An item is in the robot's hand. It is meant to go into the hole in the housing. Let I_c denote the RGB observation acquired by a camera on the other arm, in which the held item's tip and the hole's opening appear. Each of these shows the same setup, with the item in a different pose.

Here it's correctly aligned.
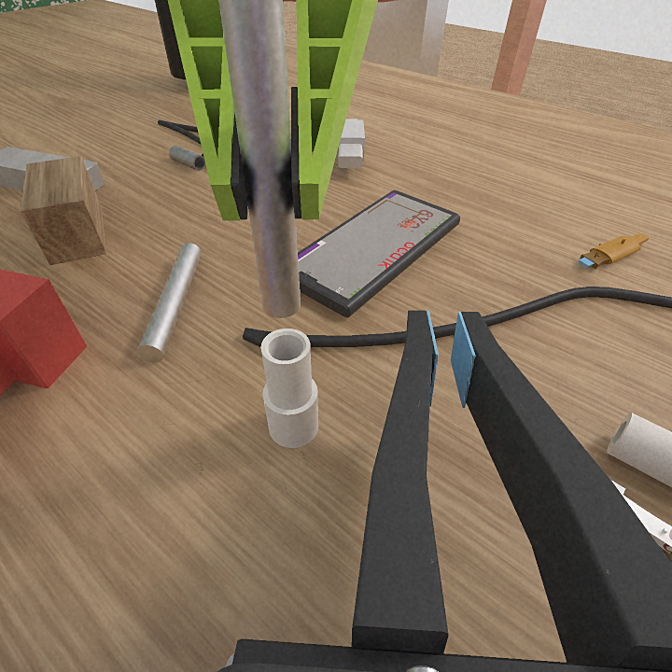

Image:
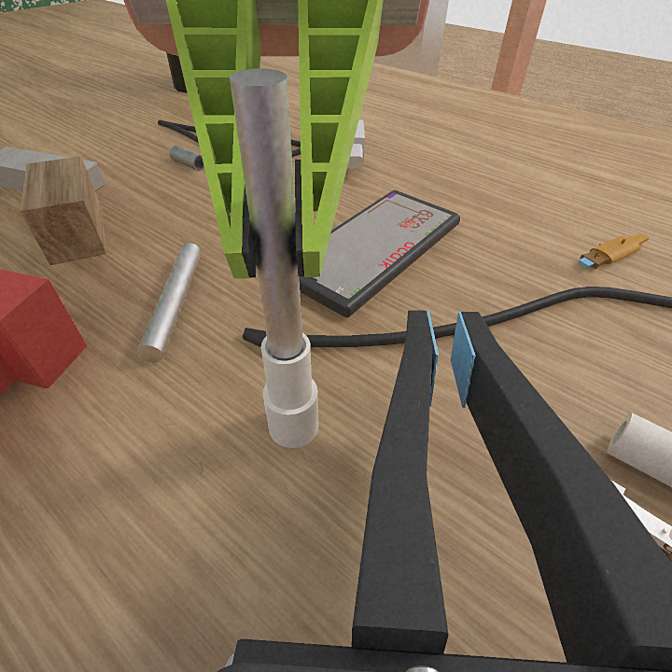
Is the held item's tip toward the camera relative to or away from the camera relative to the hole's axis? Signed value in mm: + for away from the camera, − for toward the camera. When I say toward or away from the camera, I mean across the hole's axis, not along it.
0
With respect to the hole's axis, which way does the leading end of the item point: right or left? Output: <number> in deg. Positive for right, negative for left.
0.0
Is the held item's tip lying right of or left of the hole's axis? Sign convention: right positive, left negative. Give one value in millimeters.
0
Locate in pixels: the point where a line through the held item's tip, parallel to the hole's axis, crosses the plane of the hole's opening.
(285, 345)

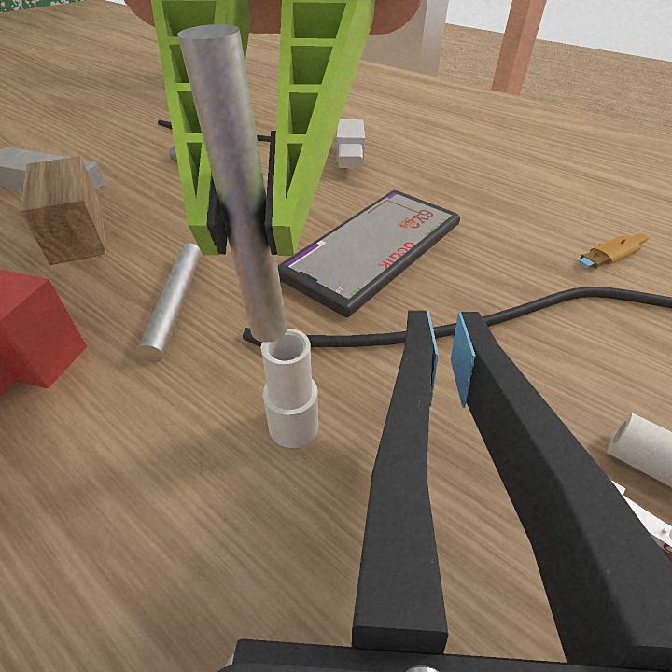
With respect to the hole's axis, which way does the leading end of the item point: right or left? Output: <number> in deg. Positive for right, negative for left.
2.7
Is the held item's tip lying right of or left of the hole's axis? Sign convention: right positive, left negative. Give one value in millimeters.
-5
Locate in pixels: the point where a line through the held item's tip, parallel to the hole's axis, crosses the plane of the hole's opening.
(271, 346)

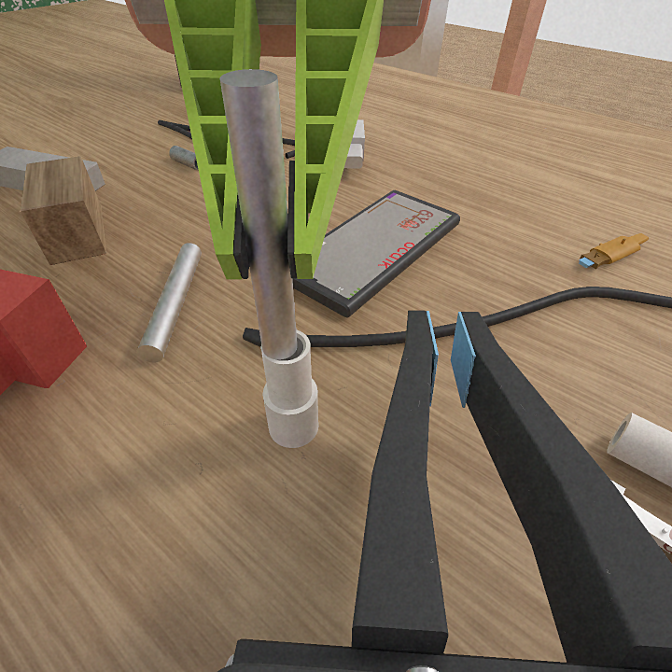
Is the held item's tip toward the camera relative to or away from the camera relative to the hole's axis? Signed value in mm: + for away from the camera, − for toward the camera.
0
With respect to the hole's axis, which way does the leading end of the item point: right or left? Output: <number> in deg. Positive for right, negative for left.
0.0
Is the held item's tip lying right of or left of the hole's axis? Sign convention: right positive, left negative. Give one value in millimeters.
-2
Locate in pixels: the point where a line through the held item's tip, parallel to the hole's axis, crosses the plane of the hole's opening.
(279, 346)

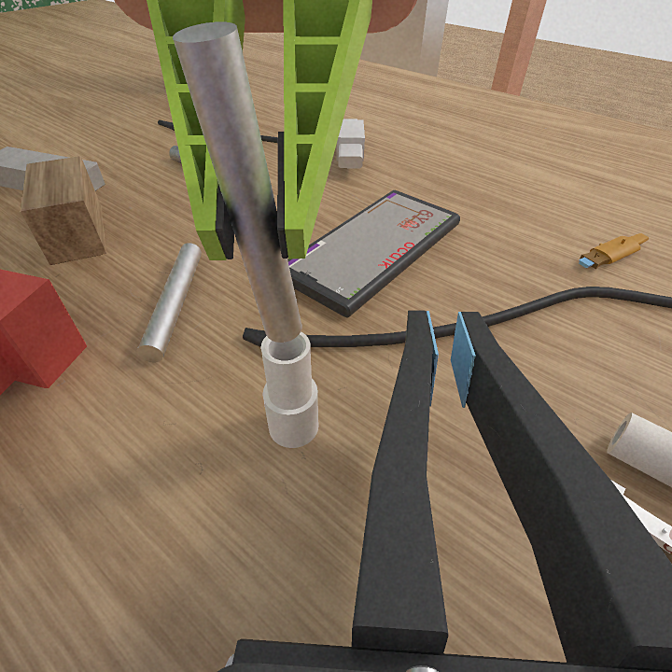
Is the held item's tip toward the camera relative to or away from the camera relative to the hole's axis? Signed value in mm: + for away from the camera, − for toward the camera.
-2
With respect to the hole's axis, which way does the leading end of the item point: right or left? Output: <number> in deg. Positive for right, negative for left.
6.2
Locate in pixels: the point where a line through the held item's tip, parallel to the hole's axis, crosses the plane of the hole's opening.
(285, 348)

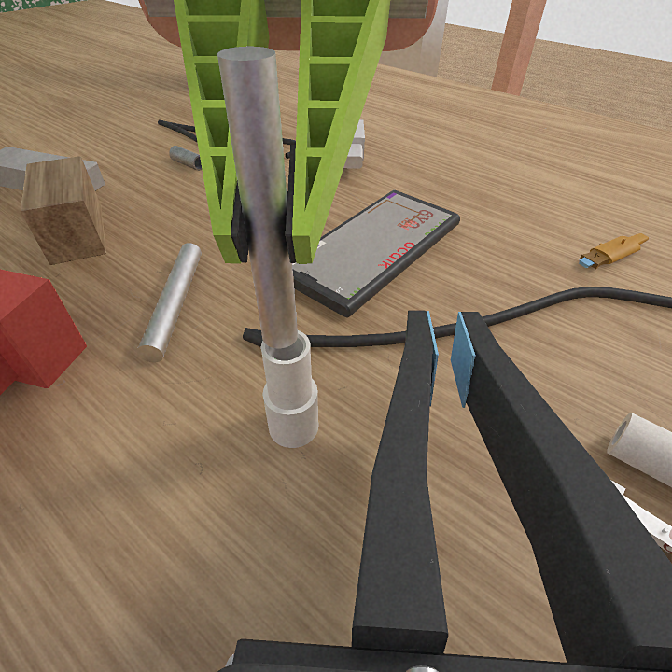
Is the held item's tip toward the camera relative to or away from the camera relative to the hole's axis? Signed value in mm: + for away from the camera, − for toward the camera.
1
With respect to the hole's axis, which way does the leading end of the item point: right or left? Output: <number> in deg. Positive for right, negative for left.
0.3
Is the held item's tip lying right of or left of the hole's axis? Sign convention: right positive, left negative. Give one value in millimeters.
-1
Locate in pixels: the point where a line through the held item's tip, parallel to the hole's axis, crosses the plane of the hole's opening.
(281, 343)

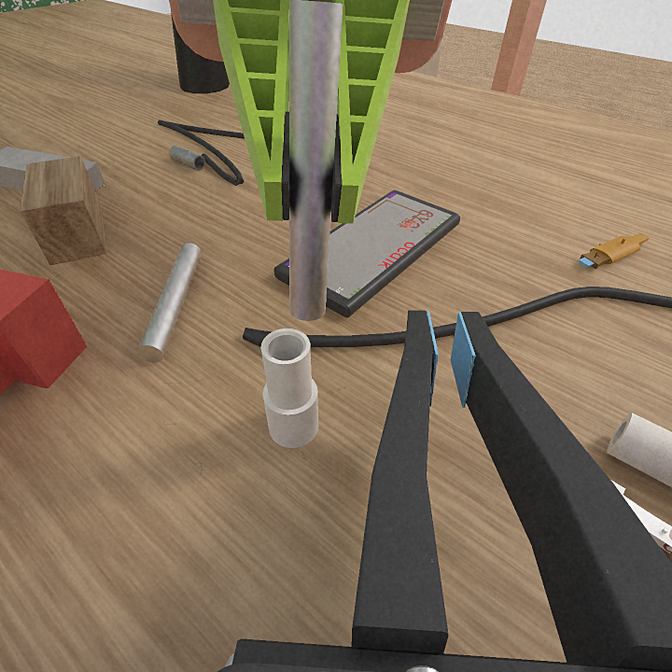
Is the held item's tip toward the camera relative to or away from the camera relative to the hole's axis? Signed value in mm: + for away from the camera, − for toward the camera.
4
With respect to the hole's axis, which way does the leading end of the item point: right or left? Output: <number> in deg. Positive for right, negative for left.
-3.9
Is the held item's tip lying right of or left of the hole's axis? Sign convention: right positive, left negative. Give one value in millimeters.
8
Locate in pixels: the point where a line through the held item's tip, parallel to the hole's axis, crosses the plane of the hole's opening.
(308, 334)

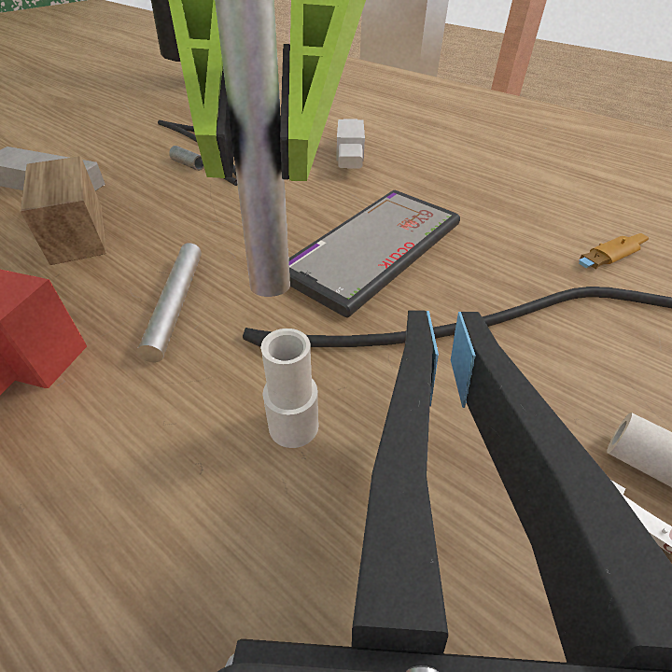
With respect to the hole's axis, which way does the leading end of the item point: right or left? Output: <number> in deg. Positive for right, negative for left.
-1.4
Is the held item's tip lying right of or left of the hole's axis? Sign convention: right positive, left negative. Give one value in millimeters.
-3
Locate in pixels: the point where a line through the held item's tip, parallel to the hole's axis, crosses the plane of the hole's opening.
(277, 346)
